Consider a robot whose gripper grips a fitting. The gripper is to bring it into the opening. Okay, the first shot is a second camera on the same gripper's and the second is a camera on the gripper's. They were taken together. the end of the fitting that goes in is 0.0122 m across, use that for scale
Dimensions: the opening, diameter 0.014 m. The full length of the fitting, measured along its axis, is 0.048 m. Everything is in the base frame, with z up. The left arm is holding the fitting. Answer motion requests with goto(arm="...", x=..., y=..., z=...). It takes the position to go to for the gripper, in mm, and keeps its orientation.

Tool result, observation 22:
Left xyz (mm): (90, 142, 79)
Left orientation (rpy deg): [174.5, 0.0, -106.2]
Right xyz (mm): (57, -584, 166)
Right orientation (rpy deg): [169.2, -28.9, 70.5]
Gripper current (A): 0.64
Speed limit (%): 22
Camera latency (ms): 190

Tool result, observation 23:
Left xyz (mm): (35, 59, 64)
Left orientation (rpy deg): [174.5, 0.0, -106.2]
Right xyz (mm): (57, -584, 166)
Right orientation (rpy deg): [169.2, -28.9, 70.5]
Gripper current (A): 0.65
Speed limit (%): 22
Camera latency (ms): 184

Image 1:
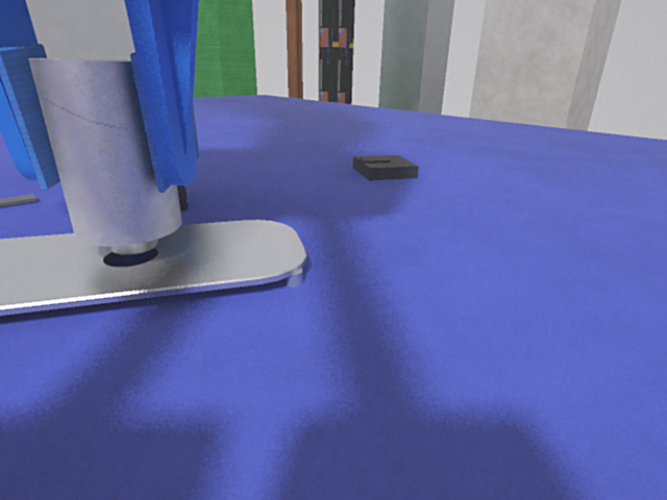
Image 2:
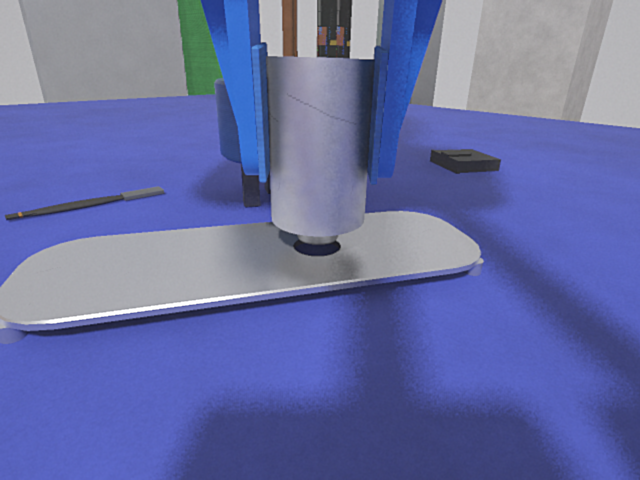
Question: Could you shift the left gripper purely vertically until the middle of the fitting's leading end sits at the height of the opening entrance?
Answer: goto(arm="left", x=35, y=59, z=62)
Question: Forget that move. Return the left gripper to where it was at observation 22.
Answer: goto(arm="left", x=90, y=142, z=79)
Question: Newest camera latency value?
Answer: 184 ms
